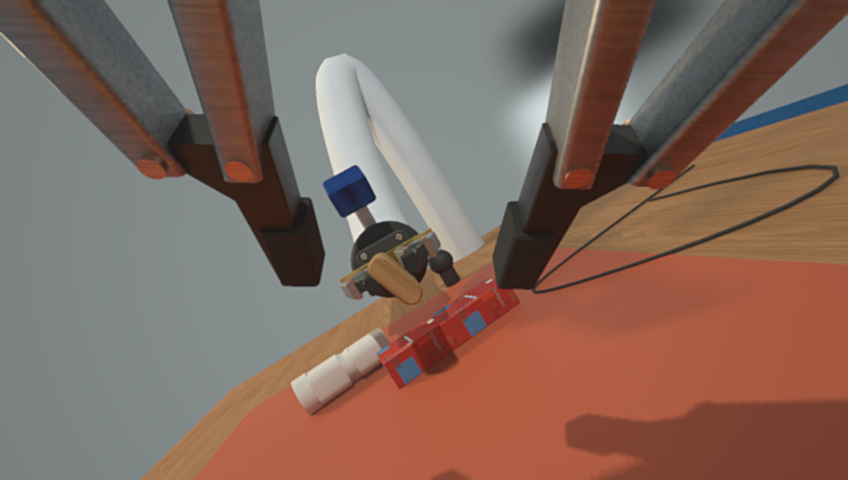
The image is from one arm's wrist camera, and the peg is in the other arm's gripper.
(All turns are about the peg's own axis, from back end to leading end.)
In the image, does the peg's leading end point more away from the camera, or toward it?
Toward

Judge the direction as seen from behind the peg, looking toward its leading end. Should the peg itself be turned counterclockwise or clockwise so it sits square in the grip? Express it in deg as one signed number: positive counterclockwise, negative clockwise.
21

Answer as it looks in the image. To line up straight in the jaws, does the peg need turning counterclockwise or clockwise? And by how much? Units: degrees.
Clockwise, 21°

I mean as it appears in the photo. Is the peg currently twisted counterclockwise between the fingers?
Yes

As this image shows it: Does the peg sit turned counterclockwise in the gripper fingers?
Yes
